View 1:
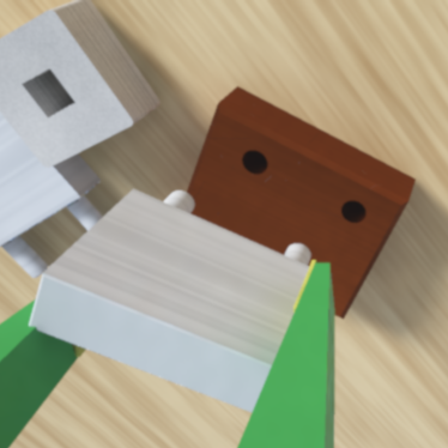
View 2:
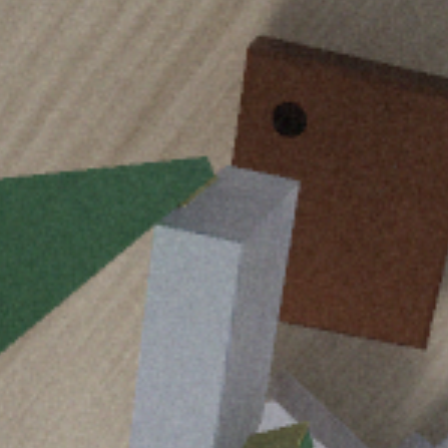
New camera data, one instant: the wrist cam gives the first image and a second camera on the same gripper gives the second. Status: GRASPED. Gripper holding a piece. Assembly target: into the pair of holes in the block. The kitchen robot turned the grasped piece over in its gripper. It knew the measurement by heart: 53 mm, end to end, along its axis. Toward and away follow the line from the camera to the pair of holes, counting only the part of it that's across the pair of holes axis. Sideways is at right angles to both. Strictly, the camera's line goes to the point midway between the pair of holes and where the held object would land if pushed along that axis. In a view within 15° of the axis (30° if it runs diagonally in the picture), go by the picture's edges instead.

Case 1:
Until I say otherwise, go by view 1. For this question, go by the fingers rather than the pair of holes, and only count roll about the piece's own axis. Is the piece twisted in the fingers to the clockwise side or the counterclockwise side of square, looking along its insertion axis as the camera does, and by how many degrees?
the clockwise side, 28 degrees
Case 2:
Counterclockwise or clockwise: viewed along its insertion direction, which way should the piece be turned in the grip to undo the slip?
It should be turned counterclockwise in the grip.
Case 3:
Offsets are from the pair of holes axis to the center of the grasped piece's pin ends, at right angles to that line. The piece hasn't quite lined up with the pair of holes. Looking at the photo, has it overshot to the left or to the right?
It has overshot to the left.
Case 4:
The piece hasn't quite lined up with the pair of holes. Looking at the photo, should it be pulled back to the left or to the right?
It should be pulled back to the right.
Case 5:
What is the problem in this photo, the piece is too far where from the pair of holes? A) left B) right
A
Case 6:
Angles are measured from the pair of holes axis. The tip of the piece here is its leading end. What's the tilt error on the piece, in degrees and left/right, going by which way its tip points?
4° left
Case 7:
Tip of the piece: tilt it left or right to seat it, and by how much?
Right by 4°
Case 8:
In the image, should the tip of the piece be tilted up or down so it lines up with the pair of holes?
up
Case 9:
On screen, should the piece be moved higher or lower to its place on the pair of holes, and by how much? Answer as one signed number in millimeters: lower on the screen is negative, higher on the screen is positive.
-1.6 mm
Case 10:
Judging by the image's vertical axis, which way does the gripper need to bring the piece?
Down
